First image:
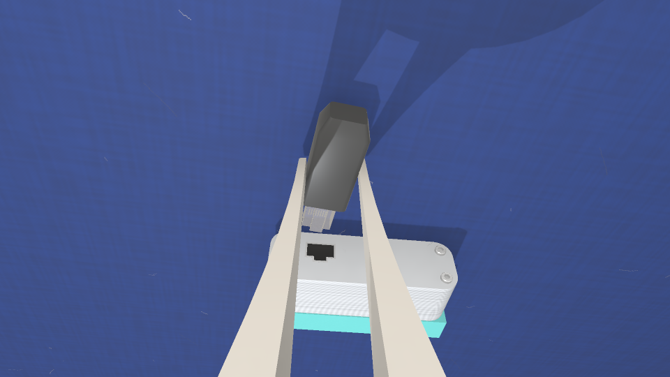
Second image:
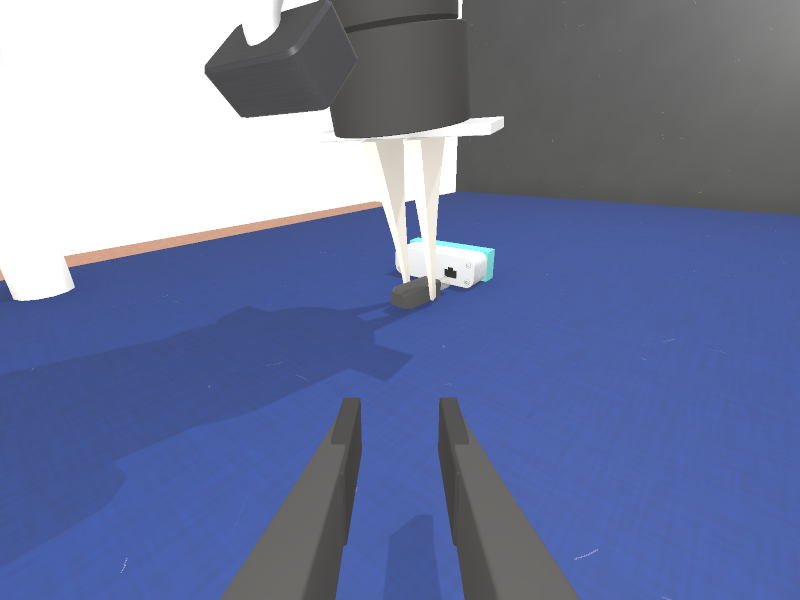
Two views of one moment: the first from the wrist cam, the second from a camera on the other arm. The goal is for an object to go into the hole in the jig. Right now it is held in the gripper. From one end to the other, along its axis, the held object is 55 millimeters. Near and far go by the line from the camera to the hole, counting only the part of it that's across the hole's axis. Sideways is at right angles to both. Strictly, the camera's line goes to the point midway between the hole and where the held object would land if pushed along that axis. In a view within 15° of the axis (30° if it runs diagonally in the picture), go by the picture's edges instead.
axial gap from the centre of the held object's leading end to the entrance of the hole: 16 mm
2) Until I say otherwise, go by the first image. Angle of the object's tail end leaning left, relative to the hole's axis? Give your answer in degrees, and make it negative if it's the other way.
-7
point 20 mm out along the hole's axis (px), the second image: (438, 280)
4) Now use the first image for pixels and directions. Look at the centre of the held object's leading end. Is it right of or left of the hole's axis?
left
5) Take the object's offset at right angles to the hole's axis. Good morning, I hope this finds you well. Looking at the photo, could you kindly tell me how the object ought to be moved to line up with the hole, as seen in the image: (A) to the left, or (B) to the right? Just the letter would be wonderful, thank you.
B
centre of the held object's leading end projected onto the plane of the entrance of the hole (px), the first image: (313, 247)
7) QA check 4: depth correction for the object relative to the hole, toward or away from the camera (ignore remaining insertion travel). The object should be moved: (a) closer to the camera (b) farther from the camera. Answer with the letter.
a
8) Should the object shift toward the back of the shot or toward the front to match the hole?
Toward the front
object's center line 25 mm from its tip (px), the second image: (424, 289)
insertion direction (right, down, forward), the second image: [0.60, -0.32, 0.73]
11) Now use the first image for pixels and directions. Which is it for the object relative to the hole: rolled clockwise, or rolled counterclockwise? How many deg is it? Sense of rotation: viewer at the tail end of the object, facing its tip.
0°
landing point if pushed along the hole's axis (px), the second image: (453, 276)
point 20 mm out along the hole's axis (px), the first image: (324, 219)
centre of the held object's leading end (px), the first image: (315, 222)
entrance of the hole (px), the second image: (450, 273)
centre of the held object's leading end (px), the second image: (443, 281)
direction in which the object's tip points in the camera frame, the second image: [0.70, -0.28, 0.66]
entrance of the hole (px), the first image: (320, 250)
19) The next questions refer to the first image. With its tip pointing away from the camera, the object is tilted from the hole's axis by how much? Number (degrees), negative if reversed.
0
